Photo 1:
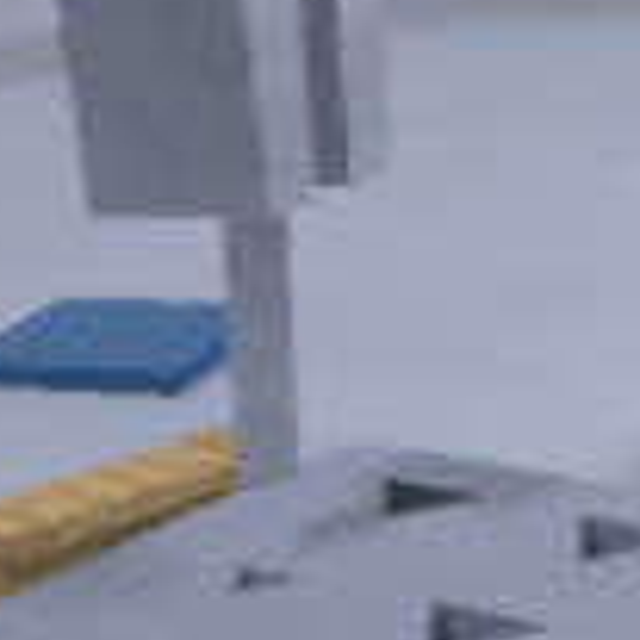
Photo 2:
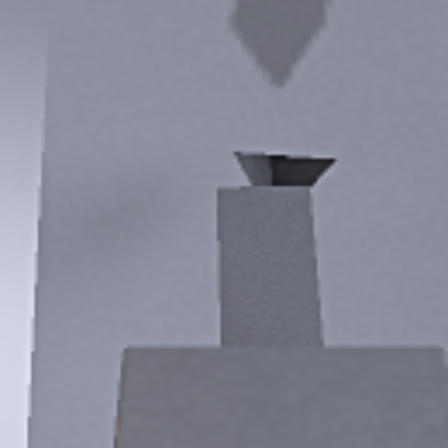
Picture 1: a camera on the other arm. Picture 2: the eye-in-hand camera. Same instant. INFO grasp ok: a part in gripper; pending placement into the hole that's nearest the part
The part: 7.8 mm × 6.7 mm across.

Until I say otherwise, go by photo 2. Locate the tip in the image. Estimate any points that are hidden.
[263, 204]

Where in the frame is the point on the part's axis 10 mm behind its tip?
[267, 278]

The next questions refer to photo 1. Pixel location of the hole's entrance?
[257, 579]

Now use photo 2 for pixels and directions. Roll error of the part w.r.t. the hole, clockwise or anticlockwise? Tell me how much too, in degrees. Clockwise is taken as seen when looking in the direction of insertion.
7 degrees anticlockwise

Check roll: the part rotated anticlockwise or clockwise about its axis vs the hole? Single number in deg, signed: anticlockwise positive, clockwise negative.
7

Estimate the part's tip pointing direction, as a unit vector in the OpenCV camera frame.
[-0.04, -0.67, 0.74]

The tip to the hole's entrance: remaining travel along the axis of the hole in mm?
10 mm

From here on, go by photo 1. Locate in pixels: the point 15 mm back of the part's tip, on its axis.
[252, 351]

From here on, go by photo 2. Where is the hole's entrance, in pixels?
[281, 179]

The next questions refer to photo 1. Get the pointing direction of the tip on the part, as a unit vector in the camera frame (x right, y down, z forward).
[0.06, 0.91, 0.41]

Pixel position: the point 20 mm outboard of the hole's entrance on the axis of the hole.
[245, 405]

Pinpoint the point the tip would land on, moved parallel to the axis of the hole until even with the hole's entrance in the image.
[264, 563]

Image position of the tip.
[259, 483]

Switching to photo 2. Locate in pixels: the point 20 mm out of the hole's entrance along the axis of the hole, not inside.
[290, 326]

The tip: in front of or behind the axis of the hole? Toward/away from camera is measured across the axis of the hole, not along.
In front

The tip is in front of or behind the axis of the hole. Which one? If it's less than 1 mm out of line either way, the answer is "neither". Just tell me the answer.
In front

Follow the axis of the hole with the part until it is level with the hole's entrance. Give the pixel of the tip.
[259, 137]
